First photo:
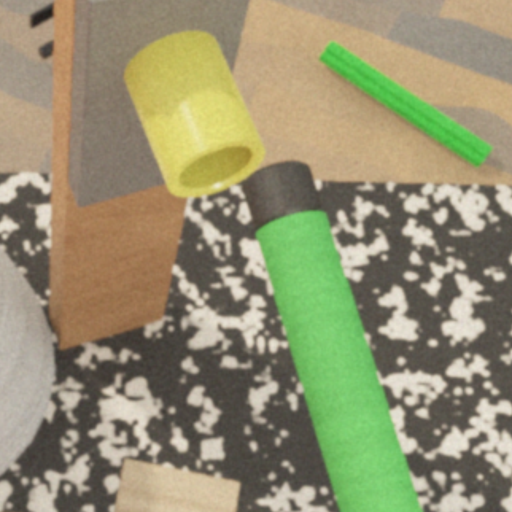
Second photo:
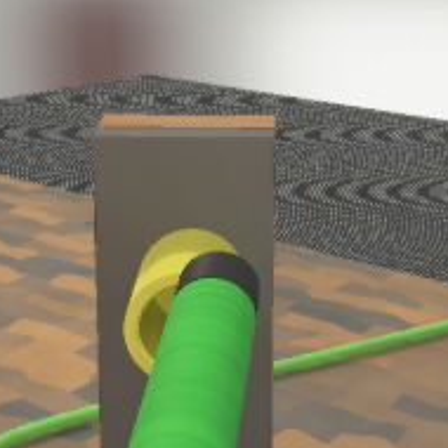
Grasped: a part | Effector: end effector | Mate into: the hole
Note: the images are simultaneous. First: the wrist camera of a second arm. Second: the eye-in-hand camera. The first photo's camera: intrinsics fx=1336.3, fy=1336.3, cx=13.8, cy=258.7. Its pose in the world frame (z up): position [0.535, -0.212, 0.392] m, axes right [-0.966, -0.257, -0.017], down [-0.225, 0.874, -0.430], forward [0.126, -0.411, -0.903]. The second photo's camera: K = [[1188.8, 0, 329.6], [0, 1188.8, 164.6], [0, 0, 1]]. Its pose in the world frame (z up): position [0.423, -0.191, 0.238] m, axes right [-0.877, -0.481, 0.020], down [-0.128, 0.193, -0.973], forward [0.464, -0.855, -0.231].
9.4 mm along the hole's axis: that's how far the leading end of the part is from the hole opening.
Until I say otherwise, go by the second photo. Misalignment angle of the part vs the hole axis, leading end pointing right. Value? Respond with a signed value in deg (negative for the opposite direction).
3
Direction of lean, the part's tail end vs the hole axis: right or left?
left
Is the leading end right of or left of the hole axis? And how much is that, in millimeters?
right, 4.8 mm
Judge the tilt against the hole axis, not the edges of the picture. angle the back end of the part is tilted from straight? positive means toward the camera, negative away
-8°
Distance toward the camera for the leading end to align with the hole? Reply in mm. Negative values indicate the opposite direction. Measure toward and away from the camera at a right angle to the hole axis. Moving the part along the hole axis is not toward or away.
-11.9
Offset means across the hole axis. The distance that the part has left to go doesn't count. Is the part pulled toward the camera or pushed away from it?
pulled
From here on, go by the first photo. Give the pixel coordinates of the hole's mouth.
[216, 169]
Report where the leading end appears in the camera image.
[274, 173]
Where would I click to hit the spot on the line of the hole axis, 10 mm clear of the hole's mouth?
[235, 213]
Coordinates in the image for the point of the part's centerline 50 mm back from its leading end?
[356, 434]
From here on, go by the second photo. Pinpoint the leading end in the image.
[219, 285]
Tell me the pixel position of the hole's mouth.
[183, 330]
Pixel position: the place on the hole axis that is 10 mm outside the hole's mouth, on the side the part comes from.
[179, 352]
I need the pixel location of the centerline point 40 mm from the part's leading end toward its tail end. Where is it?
[187, 427]
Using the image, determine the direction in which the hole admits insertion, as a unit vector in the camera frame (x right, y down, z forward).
[-0.05, -0.23, 0.97]
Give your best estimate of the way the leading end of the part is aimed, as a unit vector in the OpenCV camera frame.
[0.02, -0.35, 0.93]
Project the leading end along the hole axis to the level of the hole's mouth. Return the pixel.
[221, 267]
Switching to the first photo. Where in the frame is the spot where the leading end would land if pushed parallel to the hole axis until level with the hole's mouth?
[255, 131]
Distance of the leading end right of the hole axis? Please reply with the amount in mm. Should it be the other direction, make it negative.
9.6
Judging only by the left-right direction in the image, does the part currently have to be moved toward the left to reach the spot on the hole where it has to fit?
Yes
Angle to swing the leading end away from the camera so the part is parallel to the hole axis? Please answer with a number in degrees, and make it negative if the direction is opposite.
6
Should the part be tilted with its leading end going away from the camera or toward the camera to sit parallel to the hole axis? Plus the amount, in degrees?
away, 6 deg
